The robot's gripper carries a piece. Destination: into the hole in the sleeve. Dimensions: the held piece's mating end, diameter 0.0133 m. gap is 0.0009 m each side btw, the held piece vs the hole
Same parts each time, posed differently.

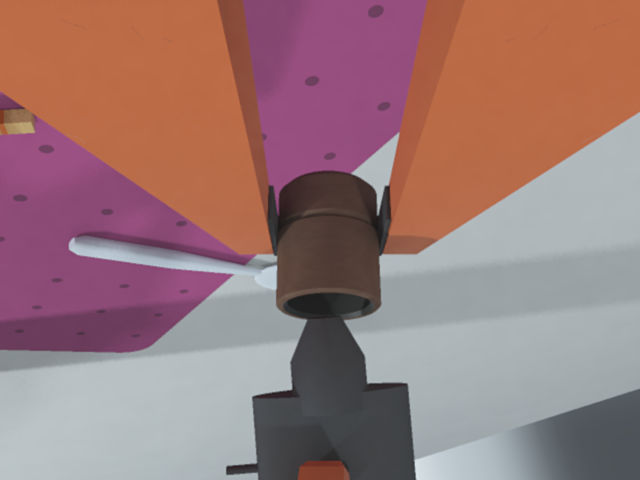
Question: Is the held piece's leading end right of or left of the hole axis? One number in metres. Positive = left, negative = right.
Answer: 0.0008

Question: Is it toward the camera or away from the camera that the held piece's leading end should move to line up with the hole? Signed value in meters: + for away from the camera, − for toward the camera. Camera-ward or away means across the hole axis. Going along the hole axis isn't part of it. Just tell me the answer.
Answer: 0.0028
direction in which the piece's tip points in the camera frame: [-0.08, -1.00, 0.05]
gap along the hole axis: 0.0027 m

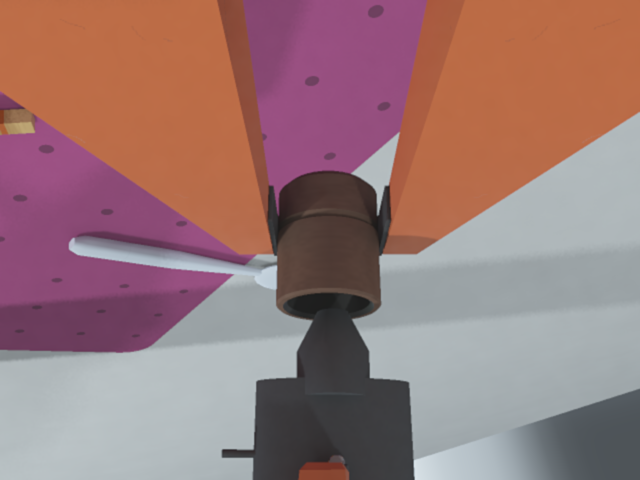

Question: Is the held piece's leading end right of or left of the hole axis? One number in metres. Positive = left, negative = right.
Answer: -0.0007

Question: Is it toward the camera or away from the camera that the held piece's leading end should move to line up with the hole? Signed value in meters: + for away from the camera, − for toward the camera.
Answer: -0.0033
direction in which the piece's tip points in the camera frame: [0.00, -0.92, 0.39]
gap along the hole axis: 0.0002 m

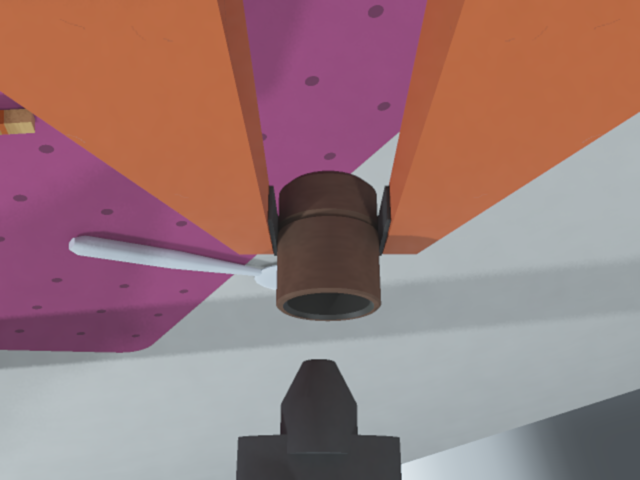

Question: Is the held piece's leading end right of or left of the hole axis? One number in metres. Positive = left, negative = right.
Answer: 0.0018

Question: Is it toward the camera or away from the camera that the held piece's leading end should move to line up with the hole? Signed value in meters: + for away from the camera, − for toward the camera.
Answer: -0.0011
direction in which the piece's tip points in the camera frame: [0.00, -0.92, 0.40]
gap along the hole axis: 0.0100 m

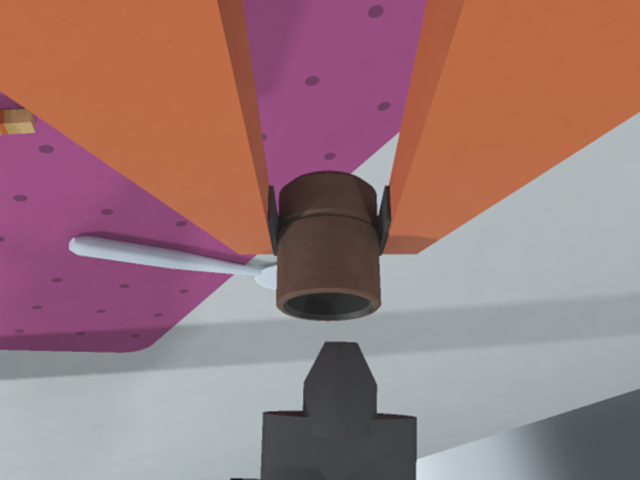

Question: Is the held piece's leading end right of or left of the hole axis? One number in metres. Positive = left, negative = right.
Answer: -0.0023

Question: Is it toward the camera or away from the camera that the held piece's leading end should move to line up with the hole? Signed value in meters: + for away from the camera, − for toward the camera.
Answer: -0.0016
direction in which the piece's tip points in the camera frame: [0.03, -0.99, 0.12]
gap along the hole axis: 0.0062 m

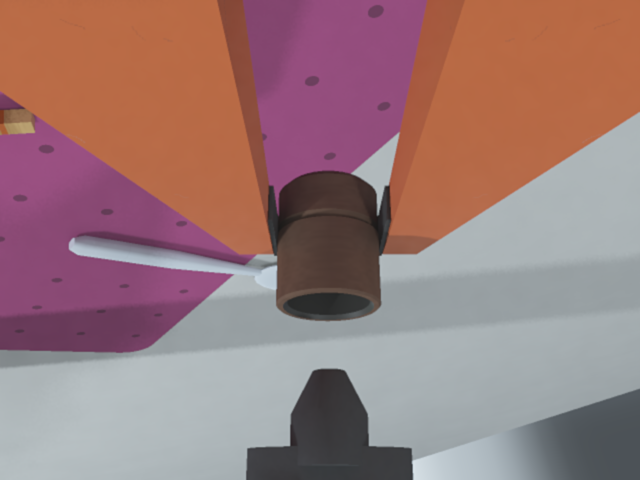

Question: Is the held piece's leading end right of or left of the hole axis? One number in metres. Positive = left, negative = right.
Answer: 0.0000

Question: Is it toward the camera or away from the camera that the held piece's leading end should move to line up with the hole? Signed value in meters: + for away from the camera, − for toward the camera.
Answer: 0.0000
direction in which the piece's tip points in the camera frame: [0.00, -0.92, 0.39]
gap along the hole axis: 0.0119 m

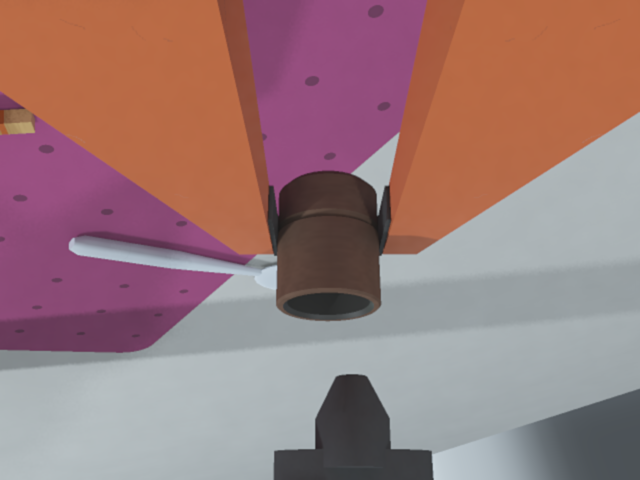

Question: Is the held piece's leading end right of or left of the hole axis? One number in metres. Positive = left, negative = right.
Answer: -0.0040

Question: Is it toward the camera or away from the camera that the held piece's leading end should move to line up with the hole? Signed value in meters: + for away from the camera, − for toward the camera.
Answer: -0.0051
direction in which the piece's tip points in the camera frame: [0.00, -0.92, 0.39]
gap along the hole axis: 0.0118 m

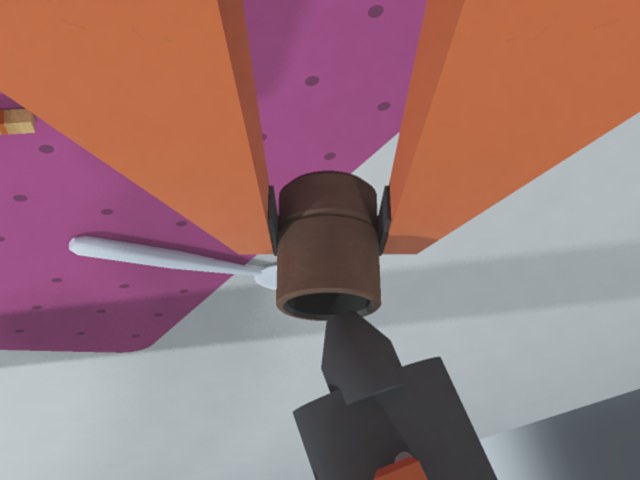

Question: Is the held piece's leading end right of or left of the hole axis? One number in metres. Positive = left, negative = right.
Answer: -0.0023

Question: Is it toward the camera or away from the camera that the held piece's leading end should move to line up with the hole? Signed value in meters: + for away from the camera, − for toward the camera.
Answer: 0.0002
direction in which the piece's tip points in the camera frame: [-0.34, -0.84, 0.43]
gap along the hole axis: 0.0022 m
